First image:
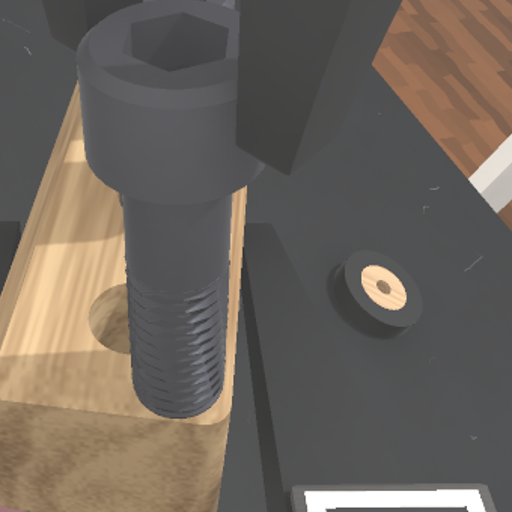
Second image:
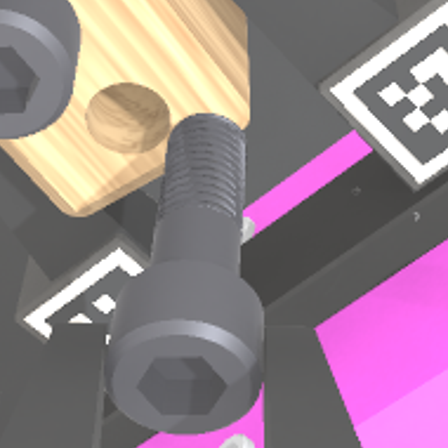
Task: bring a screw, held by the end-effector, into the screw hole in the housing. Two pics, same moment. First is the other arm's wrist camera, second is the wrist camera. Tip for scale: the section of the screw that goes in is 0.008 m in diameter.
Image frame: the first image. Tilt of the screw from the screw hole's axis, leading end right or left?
Right
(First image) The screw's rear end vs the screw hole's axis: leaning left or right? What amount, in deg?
2° left
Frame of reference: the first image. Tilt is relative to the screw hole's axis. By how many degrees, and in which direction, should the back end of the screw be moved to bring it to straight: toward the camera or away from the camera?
2°, toward the camera
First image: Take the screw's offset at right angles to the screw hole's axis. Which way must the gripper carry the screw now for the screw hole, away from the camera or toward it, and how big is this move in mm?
Away from the camera, 7.0 mm.
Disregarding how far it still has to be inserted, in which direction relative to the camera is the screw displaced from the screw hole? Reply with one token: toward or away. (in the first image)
toward
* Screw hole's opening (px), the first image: (133, 317)
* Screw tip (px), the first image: (178, 381)
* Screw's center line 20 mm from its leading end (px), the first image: (177, 206)
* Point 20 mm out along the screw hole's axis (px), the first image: (134, 151)
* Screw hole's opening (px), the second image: (128, 119)
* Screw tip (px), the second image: (207, 144)
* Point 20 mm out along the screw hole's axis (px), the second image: (115, 247)
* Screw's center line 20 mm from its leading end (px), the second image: (194, 274)
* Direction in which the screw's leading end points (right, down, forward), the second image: [0.00, -0.59, 0.81]
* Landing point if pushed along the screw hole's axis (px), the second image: (207, 142)
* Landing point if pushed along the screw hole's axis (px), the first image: (178, 383)
